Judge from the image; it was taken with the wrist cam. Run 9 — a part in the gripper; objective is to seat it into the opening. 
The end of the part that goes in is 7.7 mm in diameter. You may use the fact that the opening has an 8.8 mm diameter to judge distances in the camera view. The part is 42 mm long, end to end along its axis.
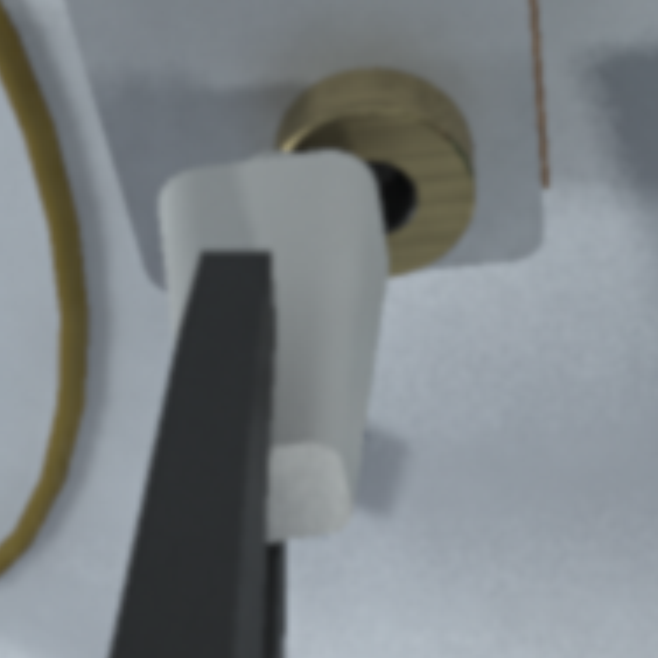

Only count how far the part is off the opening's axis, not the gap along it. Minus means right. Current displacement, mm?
9.7 mm
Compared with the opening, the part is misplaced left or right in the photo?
Left
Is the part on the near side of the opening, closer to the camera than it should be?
Yes
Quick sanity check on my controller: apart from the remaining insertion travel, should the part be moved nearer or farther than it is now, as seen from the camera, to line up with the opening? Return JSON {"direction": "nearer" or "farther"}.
{"direction": "farther"}
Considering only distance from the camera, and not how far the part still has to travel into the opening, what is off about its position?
It is too close to the camera
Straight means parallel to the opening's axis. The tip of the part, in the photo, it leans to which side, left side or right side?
left
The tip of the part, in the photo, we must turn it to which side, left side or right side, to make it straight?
right
